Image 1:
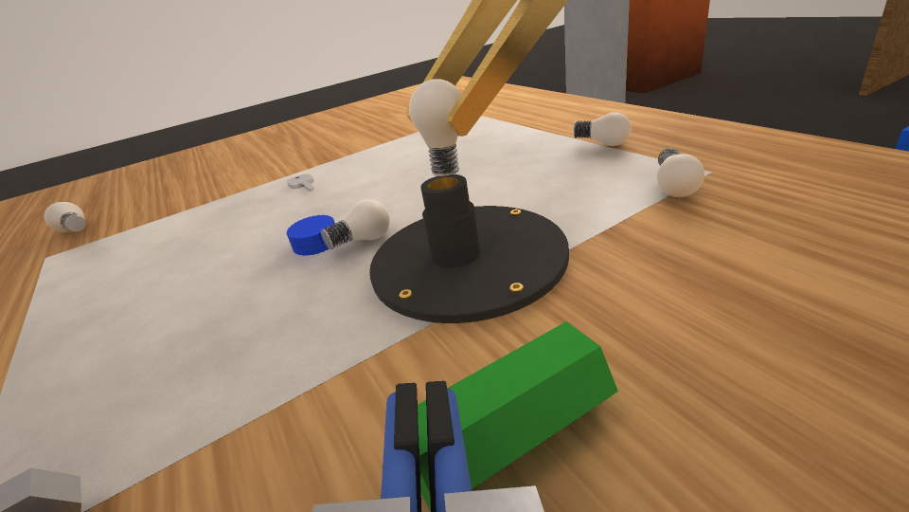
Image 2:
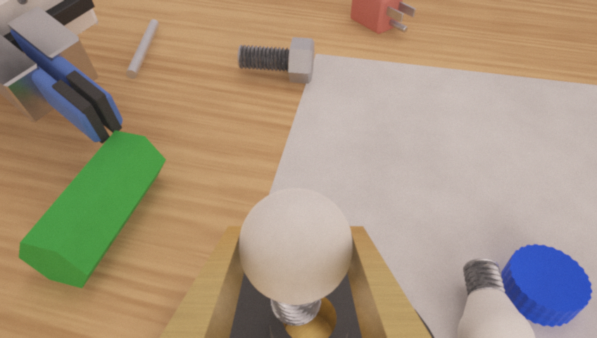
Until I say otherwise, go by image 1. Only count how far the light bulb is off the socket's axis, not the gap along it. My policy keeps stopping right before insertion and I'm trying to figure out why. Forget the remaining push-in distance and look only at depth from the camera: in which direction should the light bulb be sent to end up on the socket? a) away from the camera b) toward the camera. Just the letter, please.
a
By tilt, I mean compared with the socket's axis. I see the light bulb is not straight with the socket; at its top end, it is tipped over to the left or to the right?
It is tipped to the right.
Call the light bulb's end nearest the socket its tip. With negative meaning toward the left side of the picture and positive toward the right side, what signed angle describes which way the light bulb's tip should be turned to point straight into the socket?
+2°
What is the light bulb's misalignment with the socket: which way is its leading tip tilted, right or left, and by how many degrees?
Left, 2 degrees
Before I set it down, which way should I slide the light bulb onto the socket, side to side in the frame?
Left
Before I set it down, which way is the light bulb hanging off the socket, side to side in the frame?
Right
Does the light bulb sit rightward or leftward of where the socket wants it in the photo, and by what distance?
Rightward, 2.0 mm
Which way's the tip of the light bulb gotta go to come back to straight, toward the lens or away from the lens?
Away
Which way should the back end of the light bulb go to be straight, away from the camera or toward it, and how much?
Toward the camera, 2 degrees.
